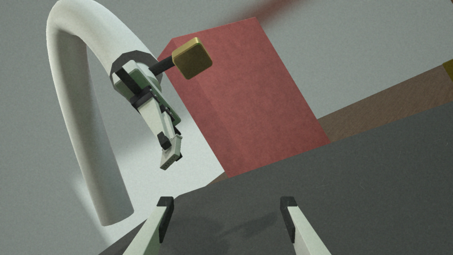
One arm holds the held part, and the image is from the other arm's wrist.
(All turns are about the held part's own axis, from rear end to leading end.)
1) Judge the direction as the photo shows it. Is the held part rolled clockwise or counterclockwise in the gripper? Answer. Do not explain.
Counterclockwise
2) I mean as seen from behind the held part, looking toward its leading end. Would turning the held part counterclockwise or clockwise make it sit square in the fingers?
Counterclockwise
